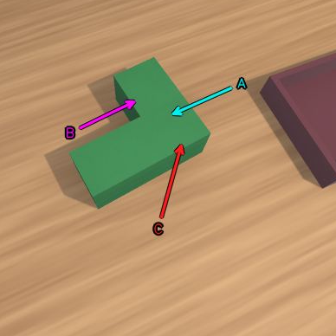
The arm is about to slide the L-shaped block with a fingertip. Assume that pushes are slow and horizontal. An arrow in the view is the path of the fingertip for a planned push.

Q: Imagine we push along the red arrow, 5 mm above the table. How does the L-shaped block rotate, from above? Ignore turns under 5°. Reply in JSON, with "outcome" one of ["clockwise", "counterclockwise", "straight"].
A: {"outcome": "counterclockwise"}
